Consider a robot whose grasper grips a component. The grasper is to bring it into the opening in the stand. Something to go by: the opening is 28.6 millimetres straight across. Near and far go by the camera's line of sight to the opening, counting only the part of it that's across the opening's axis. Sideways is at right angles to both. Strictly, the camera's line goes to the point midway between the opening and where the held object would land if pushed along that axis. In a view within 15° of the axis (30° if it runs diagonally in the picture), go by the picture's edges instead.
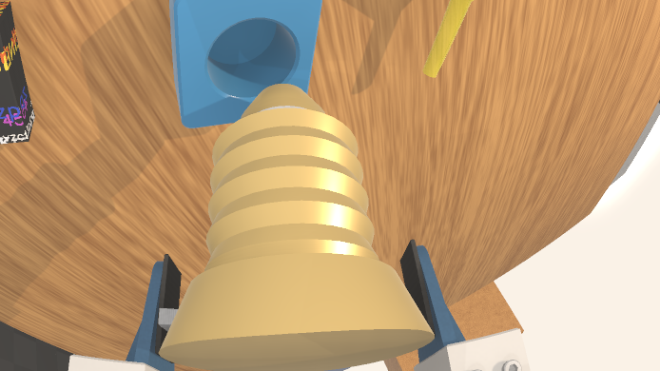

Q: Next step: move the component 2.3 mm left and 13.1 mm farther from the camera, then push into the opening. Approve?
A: No. That move goes the wrong way. Swing the component's tail end 16 degrees right, pivoting on its leading end. Shift the component 2.3 mm left and 13.1 mm closer to the camera. Then push it straight in.
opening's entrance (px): [253, 62]
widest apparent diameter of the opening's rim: 92 px
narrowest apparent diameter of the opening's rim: 75 px
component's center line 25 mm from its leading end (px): [286, 167]
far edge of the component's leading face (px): [290, 119]
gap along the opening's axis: 8.2 mm
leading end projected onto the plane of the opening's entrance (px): [274, 87]
